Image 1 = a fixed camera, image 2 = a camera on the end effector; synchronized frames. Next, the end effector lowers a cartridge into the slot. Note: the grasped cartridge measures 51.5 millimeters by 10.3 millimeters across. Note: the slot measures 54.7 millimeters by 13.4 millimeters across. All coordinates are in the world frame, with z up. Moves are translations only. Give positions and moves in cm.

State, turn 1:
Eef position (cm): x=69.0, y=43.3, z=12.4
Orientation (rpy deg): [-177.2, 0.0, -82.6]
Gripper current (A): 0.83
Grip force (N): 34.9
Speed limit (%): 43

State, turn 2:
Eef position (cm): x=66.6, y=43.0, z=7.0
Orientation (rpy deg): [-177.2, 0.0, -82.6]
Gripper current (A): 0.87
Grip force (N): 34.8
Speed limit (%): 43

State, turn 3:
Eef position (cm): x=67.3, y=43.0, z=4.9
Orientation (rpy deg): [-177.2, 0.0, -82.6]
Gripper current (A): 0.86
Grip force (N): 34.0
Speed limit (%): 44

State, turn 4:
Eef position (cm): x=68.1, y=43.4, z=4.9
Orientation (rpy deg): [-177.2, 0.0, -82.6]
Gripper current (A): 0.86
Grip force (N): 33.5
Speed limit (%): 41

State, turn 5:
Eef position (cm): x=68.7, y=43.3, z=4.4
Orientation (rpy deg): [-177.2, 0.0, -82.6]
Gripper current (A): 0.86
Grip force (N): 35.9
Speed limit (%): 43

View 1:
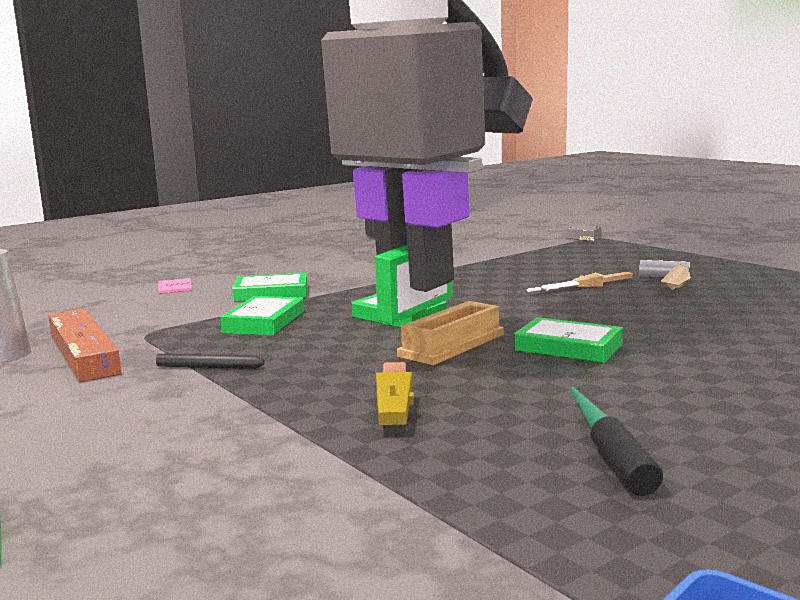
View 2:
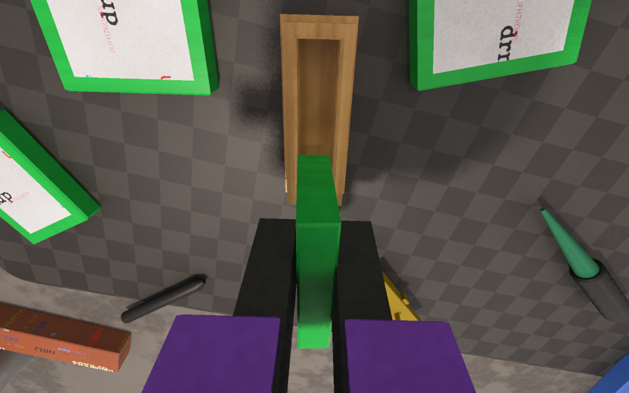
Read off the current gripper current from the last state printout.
0.86 A
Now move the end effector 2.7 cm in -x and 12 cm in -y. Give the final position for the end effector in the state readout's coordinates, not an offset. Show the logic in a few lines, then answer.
Now at x=68.7, y=43.3, z=4.4
Move by x=-2.7, y=-12.0, z=0.0
x: 68.7 - 2.7 = 66.0
y: 43.3 - 12.0 = 31.3
z: 4.4 + 0.0 = 4.4
So: x=66.0, y=31.3, z=4.4
